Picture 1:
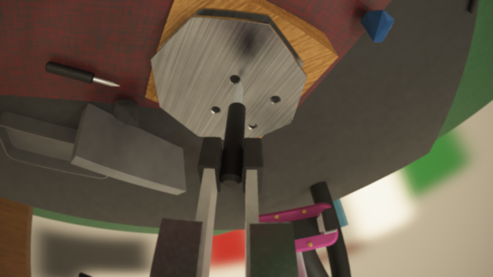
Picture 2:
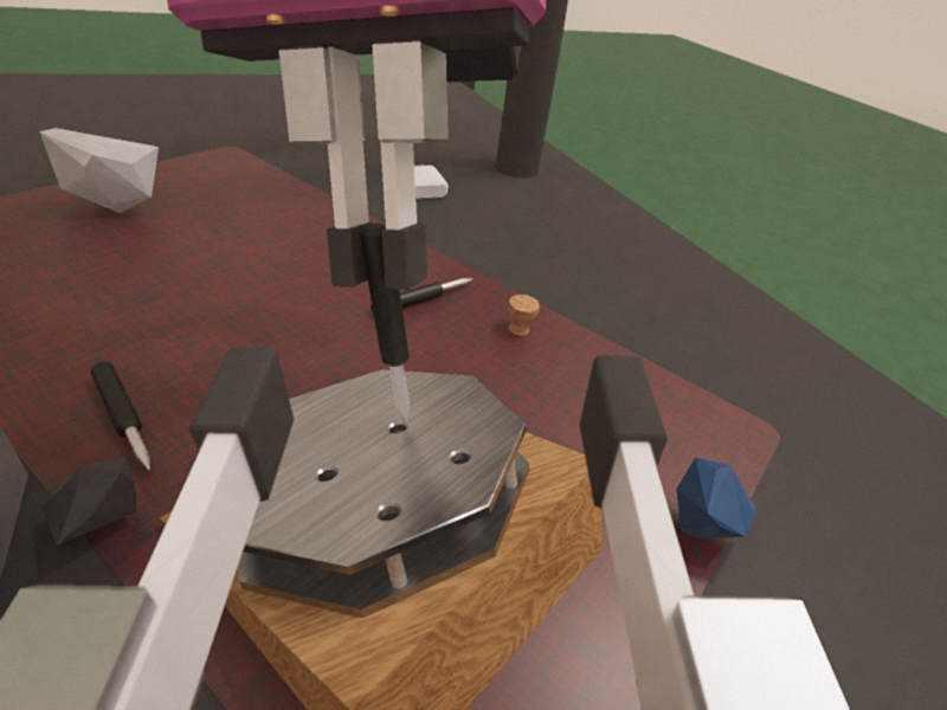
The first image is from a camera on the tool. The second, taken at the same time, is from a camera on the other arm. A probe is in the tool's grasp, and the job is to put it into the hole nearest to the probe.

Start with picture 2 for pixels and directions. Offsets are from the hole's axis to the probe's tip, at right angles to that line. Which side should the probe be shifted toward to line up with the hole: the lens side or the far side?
the far side
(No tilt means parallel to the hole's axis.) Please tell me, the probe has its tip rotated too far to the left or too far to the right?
Too far to the left.
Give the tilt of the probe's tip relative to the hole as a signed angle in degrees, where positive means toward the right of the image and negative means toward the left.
-2°
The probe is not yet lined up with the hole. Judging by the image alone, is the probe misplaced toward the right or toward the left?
Toward the right
